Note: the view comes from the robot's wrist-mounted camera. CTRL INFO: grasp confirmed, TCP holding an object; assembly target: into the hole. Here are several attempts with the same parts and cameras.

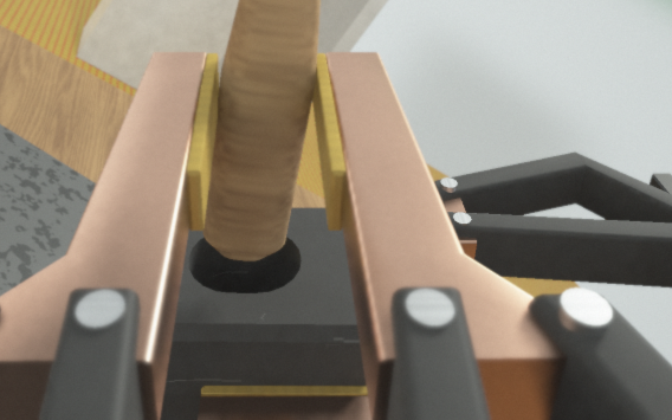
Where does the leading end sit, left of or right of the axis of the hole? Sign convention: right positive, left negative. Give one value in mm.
-1

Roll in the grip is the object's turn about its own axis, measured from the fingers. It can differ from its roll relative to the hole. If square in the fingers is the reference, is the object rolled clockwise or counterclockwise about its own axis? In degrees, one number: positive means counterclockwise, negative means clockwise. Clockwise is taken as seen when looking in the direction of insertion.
0

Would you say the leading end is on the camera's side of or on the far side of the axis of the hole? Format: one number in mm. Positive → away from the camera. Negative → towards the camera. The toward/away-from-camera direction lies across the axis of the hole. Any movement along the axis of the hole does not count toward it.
-5

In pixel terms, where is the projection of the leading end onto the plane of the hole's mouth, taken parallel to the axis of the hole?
(242, 275)

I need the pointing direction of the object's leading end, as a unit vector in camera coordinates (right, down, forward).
[-0.14, 0.88, 0.45]

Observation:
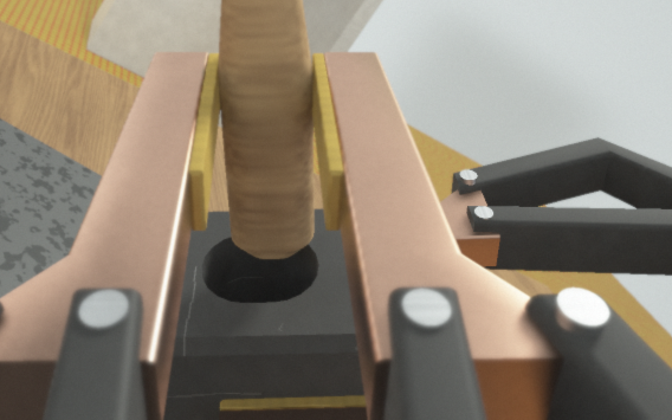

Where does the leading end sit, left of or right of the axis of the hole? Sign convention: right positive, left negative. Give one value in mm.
3

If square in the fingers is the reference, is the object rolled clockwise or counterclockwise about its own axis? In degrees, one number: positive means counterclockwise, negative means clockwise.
-1

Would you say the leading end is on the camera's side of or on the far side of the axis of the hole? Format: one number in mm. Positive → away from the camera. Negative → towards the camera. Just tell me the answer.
1

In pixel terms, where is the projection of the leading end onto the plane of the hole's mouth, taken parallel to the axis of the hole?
(273, 262)

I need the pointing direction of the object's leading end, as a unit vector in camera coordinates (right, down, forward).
[0.03, 0.88, 0.47]

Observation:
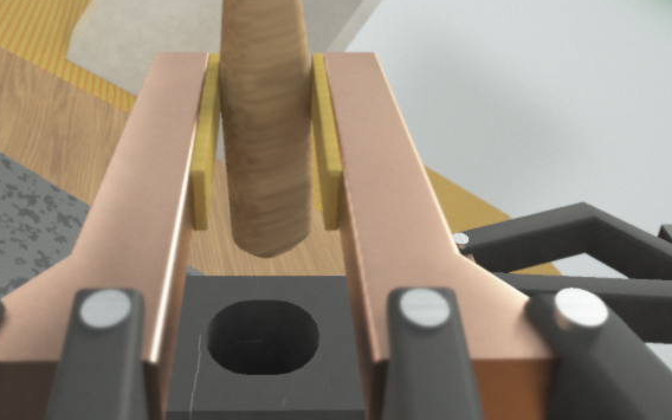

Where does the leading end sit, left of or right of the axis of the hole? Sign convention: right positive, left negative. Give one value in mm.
2

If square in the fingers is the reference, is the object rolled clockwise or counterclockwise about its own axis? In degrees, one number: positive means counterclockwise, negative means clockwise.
26

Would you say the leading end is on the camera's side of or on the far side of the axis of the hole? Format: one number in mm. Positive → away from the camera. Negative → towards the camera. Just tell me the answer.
5

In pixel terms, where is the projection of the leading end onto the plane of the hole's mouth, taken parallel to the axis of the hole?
(272, 315)

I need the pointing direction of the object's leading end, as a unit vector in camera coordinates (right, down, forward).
[0.03, 0.87, 0.50]

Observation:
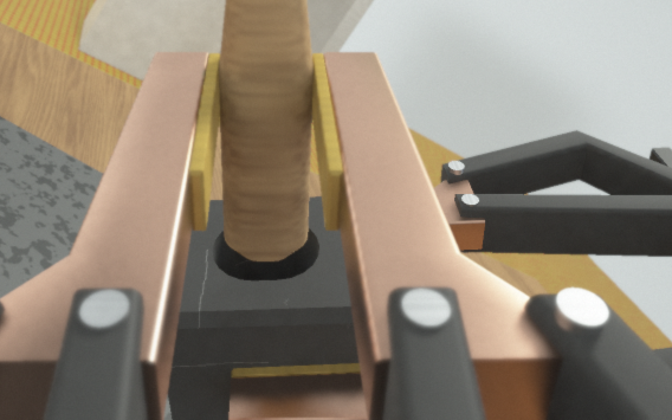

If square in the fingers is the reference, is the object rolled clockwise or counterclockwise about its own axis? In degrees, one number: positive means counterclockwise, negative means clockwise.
0

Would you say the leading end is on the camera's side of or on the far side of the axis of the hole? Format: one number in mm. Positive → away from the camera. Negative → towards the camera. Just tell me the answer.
-12

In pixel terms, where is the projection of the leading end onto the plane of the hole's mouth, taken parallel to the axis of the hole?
(267, 287)

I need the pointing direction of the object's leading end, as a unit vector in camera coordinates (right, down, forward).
[-0.01, 0.89, 0.46]

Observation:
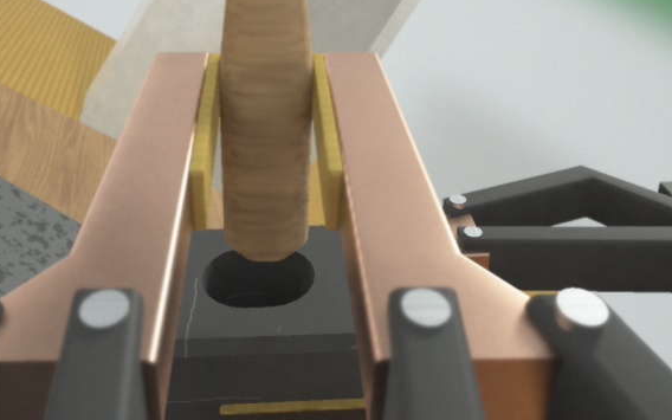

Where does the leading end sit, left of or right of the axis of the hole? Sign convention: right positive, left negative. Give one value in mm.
2

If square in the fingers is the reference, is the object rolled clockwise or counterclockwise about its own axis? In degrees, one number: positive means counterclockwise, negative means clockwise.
0

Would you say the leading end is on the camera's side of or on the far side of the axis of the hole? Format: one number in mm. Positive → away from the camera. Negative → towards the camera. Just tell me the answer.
-4

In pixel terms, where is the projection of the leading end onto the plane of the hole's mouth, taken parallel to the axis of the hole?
(267, 288)

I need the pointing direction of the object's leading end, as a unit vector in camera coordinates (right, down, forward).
[-0.01, 0.89, 0.46]
